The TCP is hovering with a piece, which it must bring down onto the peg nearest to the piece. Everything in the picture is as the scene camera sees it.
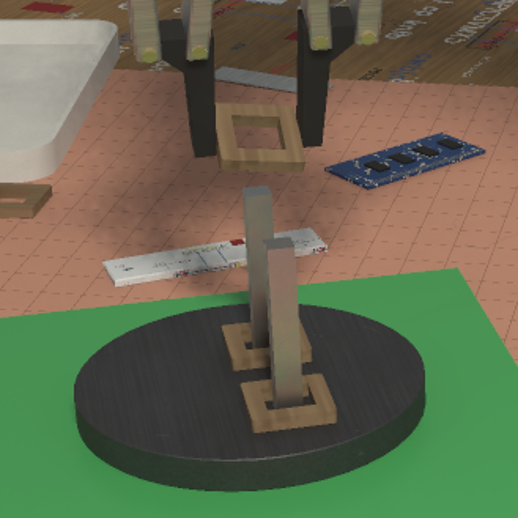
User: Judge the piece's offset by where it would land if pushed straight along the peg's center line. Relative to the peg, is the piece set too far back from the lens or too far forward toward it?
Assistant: Too far forward toward the lens, 6 mm.

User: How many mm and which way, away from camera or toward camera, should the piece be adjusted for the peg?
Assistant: 6 mm away from the camera.

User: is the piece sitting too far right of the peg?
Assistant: yes

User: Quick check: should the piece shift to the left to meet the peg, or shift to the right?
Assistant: It should shift to the left.

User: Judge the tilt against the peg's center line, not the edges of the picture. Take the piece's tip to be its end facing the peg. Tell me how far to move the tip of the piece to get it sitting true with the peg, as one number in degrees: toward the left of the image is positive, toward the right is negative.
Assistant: -11°

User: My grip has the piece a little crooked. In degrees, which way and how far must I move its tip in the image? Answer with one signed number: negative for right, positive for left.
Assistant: -11°

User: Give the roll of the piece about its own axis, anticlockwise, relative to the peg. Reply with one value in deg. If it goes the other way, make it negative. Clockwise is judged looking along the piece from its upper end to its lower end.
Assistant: 0

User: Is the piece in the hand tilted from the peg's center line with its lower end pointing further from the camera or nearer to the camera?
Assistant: Further

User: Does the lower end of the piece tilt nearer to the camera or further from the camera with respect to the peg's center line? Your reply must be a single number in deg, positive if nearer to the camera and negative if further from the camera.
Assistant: -22
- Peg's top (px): (256, 191)
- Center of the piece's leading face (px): (256, 143)
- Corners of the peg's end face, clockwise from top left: (241, 187), (267, 185), (271, 194), (245, 197)
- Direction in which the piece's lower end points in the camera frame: [-0.24, 0.66, 0.71]
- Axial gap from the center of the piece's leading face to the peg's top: 19 mm
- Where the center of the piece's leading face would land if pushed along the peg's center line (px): (259, 198)
